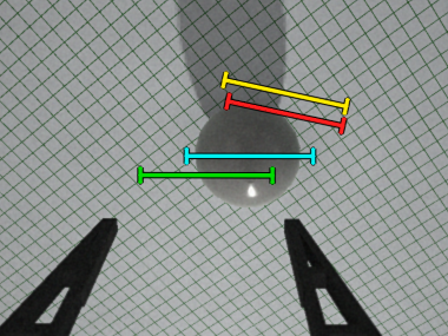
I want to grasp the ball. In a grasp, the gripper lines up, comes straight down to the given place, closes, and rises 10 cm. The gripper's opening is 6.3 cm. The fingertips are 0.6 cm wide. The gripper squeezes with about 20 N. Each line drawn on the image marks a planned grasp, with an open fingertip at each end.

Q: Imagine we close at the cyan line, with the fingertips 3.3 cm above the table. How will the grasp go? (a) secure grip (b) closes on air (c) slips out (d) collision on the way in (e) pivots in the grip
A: a
